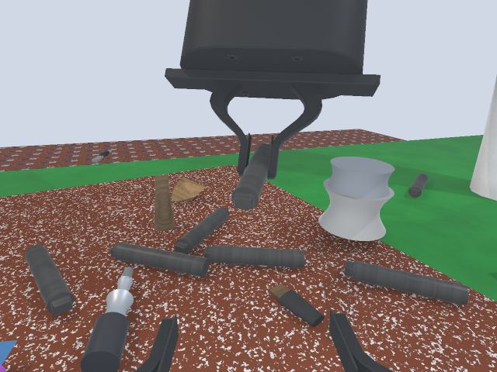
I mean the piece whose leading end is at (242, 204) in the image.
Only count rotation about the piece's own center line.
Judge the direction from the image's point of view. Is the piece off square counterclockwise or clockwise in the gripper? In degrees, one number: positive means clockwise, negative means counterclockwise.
0
